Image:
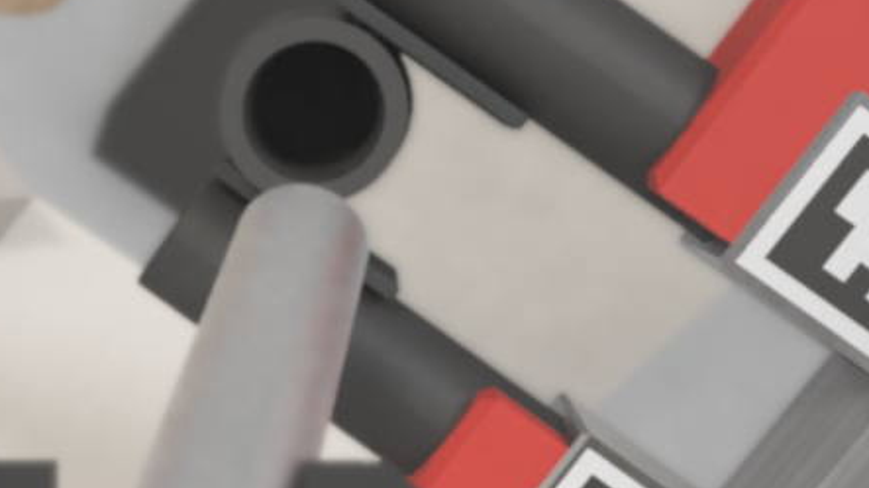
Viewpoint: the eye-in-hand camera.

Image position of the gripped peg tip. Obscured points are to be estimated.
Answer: (302, 244)
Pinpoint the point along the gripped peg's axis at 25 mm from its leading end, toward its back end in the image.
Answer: (237, 451)
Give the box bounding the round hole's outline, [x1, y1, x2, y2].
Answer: [242, 40, 385, 183]
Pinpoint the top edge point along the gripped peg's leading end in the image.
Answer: (299, 184)
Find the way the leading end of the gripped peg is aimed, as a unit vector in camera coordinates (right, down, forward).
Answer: [0.23, -0.49, 0.84]
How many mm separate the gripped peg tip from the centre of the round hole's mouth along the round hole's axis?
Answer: Can't tell exactly from nearly end-on: about 2 to 15 mm. A side view would help.
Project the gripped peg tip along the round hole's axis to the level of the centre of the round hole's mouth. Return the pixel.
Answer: (305, 228)
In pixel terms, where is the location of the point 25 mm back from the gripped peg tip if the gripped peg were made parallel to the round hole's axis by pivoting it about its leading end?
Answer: (293, 297)
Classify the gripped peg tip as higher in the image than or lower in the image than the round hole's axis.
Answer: lower
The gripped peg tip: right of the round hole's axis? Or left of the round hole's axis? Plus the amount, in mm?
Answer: left, 0.5 mm
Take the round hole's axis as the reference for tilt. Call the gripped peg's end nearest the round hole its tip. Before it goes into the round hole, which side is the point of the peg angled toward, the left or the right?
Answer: It's angled toward the right.
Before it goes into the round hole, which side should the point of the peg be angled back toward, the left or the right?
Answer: It should be angled back toward the left.
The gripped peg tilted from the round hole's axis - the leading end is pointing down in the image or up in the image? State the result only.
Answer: up
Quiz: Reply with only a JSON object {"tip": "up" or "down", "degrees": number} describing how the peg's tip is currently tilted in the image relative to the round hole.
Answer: {"tip": "up", "degrees": 21}
